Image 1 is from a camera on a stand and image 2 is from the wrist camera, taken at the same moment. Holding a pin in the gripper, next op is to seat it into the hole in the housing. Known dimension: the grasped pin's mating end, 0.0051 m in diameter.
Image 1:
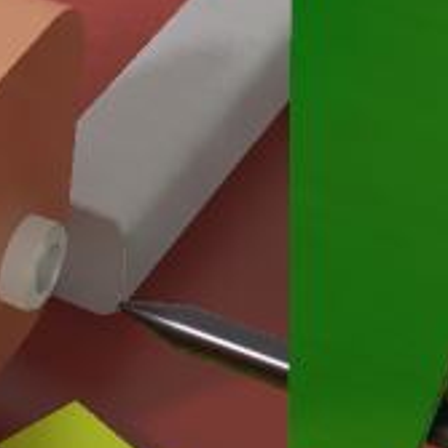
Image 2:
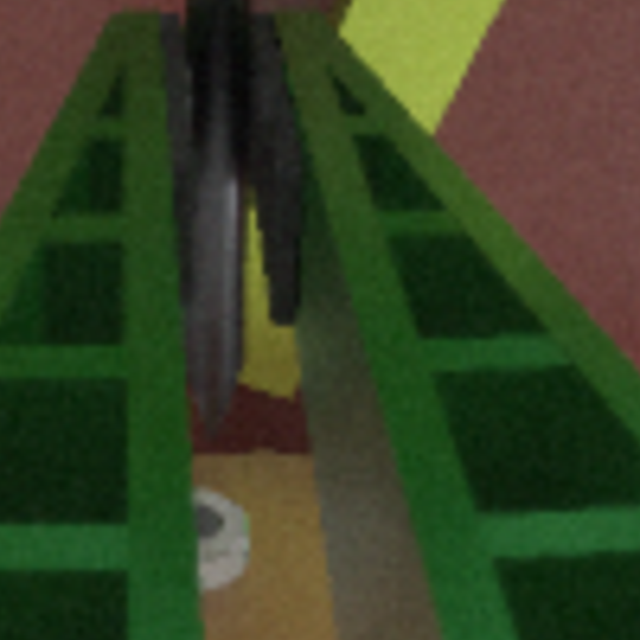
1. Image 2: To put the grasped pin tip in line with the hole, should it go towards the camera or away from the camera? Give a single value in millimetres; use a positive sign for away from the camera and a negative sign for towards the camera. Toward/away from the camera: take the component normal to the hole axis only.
0.5
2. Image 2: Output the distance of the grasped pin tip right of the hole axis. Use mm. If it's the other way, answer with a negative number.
1.9
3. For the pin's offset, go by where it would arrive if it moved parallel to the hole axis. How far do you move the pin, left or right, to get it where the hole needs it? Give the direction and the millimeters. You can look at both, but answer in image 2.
1.9 mm left
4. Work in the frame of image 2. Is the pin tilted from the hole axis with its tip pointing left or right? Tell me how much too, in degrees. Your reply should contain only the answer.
0°
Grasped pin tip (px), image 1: (119, 303)
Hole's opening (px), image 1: (47, 268)
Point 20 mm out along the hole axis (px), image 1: (214, 330)
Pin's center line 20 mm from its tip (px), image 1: (290, 367)
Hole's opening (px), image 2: (189, 522)
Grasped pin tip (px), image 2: (212, 436)
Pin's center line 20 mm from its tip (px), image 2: (216, 226)
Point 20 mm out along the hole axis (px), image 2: (191, 326)
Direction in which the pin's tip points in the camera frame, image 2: [0.01, 0.93, 0.36]
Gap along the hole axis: 9.5 mm
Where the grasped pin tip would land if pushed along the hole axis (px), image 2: (210, 525)
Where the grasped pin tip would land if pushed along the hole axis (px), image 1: (40, 274)
